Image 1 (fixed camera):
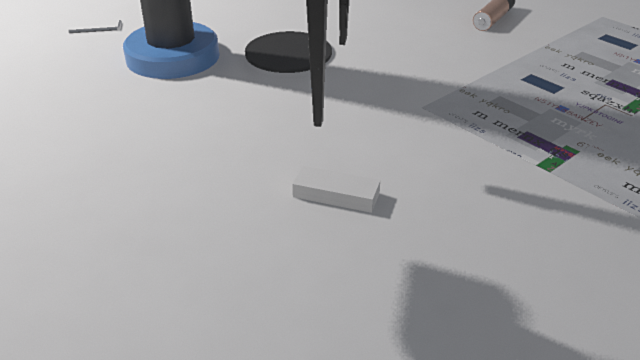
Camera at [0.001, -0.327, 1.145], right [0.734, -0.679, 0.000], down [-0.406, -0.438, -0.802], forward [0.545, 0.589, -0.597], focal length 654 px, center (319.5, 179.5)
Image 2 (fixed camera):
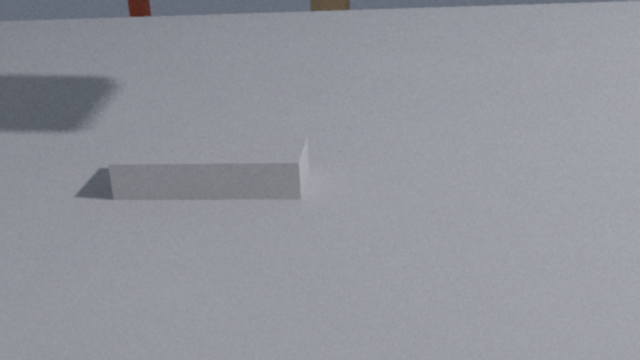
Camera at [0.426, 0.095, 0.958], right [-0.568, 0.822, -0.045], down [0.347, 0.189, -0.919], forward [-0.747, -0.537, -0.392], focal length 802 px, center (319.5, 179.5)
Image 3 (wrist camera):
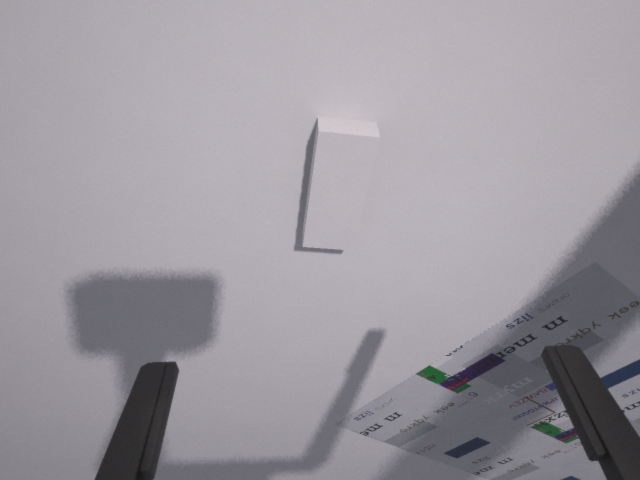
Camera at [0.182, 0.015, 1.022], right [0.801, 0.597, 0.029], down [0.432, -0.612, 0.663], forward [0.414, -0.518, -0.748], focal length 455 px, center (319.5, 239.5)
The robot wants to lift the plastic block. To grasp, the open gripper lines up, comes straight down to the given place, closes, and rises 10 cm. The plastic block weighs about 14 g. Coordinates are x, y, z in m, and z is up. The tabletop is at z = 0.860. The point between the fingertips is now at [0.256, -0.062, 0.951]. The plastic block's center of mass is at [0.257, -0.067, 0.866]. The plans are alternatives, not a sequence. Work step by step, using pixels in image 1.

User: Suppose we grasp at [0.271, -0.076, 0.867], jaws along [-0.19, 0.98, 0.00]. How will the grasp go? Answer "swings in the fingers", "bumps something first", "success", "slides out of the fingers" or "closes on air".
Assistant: Open fingertips: [303, 161] and [421, 211]
Their height above the table: 0.007 m
Way in: clear.
The fingers overlap it by 0.005 m from their tips.
They meet a corner or a slope.
That's too steep for friction to hold.
Answer: slides out of the fingers

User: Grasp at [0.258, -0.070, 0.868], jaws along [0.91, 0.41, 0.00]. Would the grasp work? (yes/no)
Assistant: Open fingertips: [312, 230] and [364, 151]
Their height above the table: 0.008 m
Way in: clear.
The fingers overlap it by 0.004 m from their tips.
Width at the pads: 0.022 m
Once gripped, the pads press on it about 5° from head-on.
Weight: about 14 g
Center of mass: [336, 188], 0.003 m horizontally from the middle of where it's gripped
The pads can hold that.
Answer: yes
